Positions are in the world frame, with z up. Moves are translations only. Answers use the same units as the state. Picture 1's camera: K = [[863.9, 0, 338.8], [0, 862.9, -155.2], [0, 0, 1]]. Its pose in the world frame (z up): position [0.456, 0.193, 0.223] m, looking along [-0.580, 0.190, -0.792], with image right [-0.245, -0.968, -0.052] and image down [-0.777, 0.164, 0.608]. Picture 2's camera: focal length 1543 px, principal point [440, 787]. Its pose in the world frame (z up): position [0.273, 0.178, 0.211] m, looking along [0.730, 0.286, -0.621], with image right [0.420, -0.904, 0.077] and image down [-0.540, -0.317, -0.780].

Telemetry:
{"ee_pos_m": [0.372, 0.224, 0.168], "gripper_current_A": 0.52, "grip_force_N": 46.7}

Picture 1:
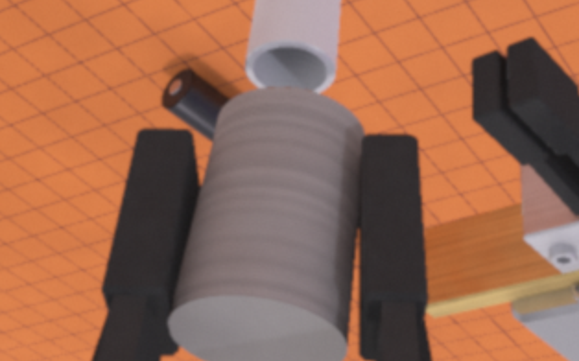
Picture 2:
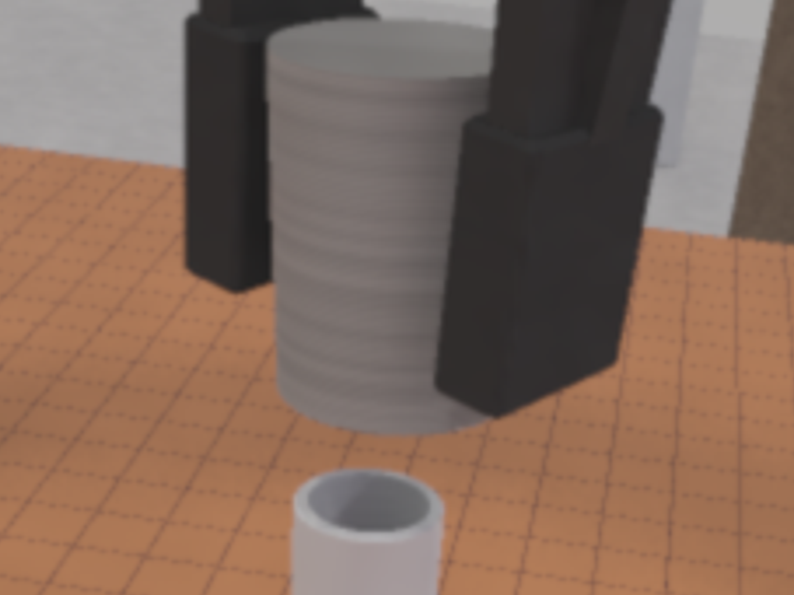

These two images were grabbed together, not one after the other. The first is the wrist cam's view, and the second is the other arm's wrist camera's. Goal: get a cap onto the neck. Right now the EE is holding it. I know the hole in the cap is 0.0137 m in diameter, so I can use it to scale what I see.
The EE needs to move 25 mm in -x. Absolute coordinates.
[0.347, 0.224, 0.168]
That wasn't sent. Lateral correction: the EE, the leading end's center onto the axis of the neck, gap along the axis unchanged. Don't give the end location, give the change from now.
[-0.001, 0.001, 0.000]
